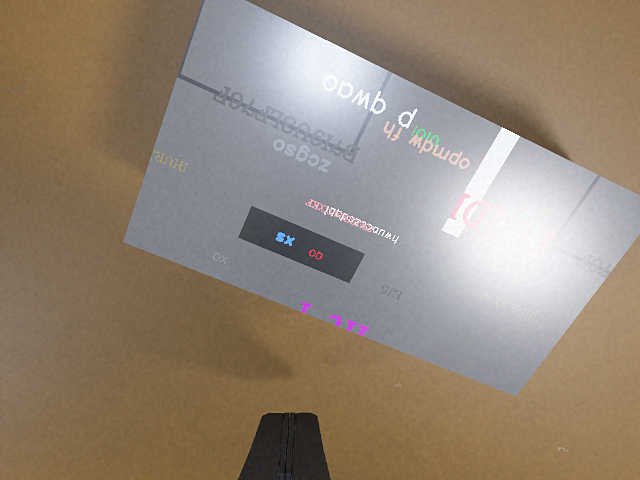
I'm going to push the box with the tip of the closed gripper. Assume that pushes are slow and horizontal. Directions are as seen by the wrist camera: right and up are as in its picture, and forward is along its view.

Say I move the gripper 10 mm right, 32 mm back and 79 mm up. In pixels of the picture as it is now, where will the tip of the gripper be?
(322, 141)

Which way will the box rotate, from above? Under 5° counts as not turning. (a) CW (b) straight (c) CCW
a
